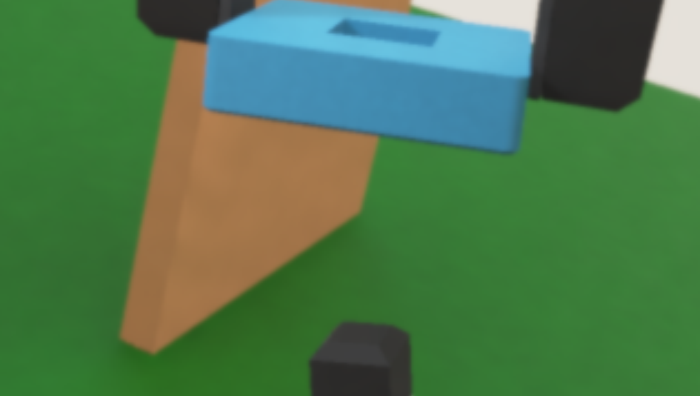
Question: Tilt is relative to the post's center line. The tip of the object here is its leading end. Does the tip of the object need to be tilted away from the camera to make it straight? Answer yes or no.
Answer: no
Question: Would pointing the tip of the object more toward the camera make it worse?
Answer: No
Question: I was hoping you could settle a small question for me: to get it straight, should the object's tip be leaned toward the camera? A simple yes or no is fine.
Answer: Yes
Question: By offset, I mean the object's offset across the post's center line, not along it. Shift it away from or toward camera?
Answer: Away
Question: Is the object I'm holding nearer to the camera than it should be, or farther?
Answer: It's nearer than it should be.
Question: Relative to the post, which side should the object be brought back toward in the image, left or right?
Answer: Left
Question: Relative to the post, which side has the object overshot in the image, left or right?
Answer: Right
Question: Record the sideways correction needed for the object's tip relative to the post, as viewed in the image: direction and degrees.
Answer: Right, 9°
